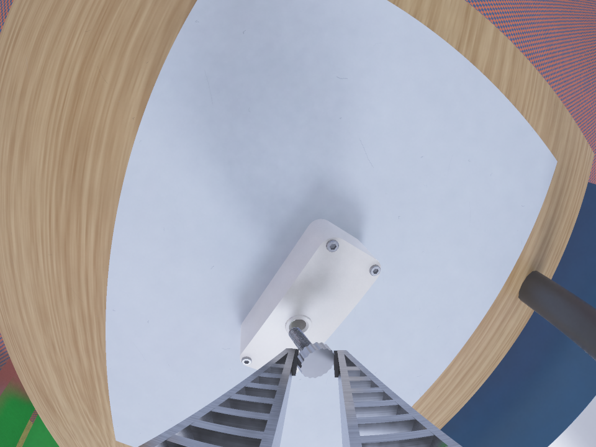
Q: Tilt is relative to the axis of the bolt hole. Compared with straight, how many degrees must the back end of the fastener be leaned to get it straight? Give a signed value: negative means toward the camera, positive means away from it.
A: +5.1°

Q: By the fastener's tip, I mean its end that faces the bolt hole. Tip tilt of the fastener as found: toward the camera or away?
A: As found, the tip is tilted 5.1° away from the camera.

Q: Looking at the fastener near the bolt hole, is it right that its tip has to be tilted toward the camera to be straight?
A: Yes

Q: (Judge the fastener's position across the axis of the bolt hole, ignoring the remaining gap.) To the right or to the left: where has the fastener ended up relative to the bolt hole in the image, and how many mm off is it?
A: To the left, 3.2 mm

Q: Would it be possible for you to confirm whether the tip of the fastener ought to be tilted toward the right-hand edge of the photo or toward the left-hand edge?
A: It ought to be tilted toward the right-hand edge.

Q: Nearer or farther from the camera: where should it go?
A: nearer
